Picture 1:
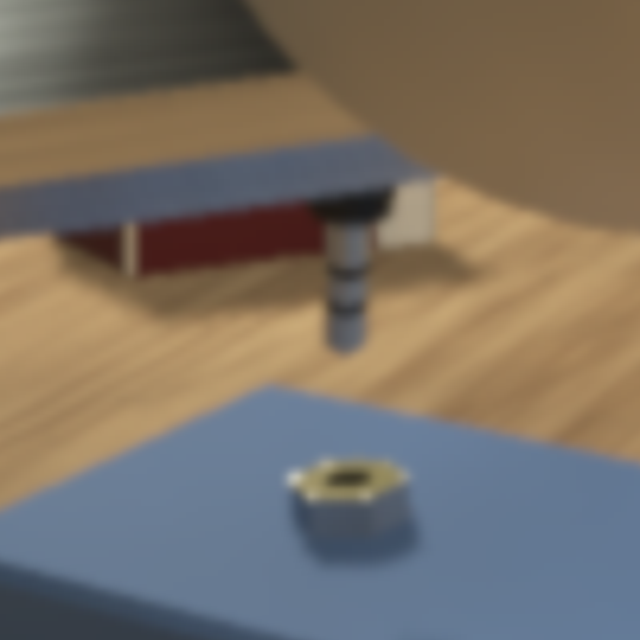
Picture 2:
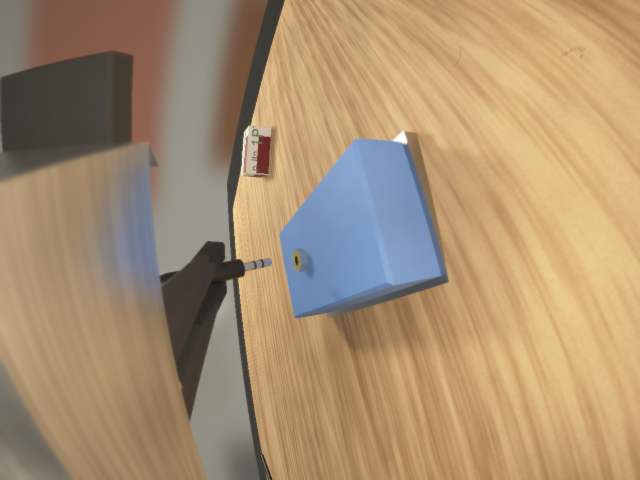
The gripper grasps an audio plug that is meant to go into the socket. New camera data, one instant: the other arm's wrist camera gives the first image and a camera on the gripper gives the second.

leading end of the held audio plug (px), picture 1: x=344, y=345
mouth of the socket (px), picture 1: x=348, y=479
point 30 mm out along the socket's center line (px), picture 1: x=317, y=128
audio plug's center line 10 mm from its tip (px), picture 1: x=348, y=244
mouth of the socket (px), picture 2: x=296, y=260
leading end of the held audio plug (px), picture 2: x=270, y=261
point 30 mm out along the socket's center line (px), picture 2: x=225, y=268
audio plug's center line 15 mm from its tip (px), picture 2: x=238, y=268
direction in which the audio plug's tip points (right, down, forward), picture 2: [0.74, -0.14, 0.66]
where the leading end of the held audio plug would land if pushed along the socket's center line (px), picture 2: x=296, y=258
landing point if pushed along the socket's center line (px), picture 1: x=356, y=476
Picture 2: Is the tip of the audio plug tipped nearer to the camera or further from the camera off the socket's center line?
further
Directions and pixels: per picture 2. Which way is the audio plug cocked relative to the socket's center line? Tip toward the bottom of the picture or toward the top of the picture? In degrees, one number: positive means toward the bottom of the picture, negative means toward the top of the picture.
-5
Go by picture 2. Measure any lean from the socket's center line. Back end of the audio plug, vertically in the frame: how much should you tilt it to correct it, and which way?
5°, up
